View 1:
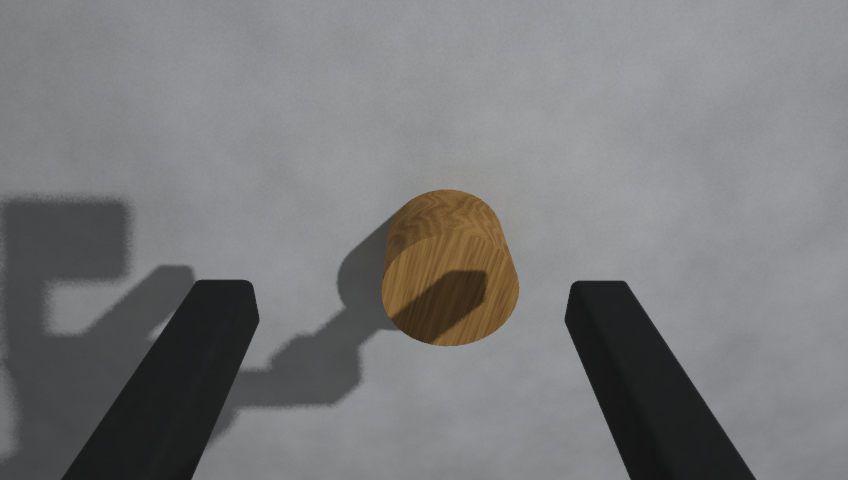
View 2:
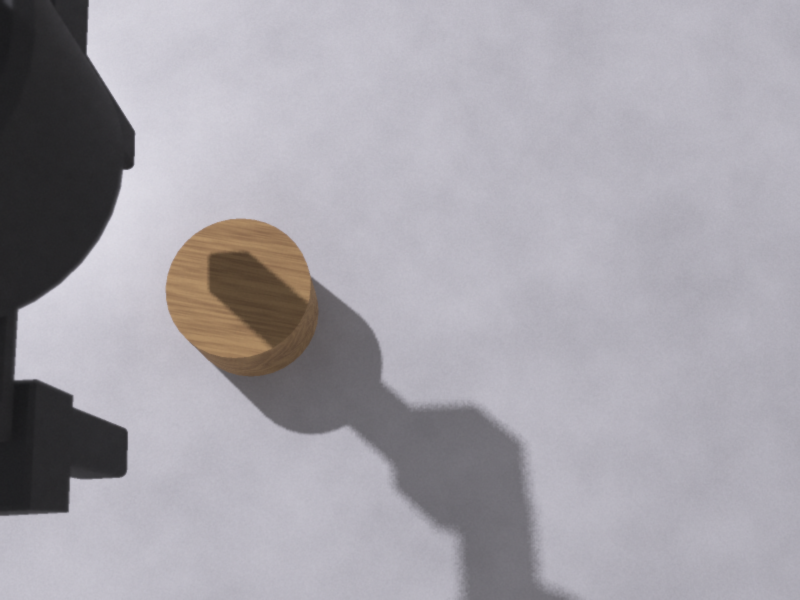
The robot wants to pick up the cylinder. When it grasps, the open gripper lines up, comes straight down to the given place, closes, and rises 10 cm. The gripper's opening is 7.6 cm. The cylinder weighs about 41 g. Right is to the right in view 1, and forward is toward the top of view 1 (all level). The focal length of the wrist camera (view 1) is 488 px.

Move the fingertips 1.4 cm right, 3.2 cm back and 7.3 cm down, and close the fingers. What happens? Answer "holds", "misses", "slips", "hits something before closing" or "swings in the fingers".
holds

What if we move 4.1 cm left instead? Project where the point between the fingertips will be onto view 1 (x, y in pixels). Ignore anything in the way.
(244, 304)

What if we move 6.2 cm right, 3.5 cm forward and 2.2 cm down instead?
(657, 134)

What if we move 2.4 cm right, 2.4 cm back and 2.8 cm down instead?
(488, 310)

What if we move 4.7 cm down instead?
(413, 216)
